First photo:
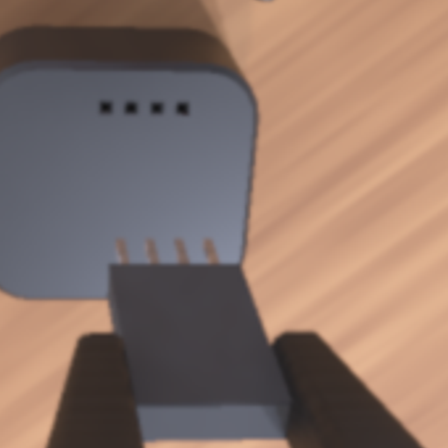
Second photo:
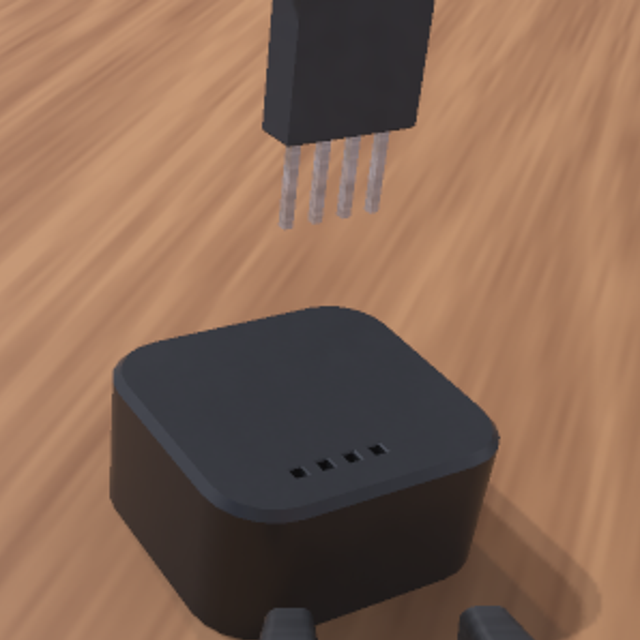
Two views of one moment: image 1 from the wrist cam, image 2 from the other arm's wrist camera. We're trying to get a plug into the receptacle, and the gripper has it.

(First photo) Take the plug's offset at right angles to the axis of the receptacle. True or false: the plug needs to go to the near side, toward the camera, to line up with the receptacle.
True
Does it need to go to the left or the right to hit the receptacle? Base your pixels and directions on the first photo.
right
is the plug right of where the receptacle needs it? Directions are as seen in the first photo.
no
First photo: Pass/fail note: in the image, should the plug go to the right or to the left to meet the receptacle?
To the right
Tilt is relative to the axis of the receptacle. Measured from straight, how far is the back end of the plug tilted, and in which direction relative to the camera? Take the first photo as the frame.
2°, away from the camera
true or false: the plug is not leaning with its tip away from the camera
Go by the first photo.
true
